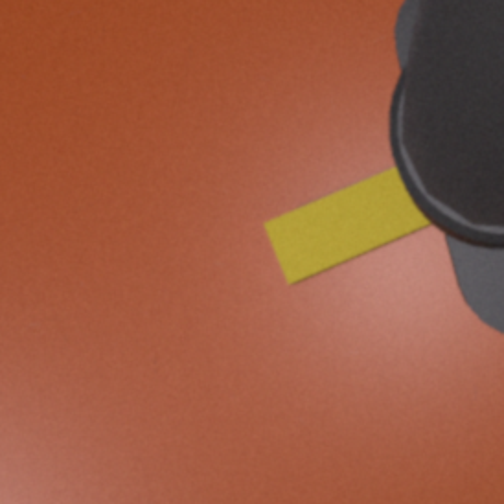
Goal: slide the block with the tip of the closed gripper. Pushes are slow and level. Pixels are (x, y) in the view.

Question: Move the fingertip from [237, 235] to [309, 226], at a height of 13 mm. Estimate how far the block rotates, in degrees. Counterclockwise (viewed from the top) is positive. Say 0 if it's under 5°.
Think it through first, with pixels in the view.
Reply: In the view, it goes mostly right.
The center of mass is at [357, 220].
The push's line passes through the center of mass.
Pushing right, through the center of mass, slides it with almost no turn.
Answer: 0
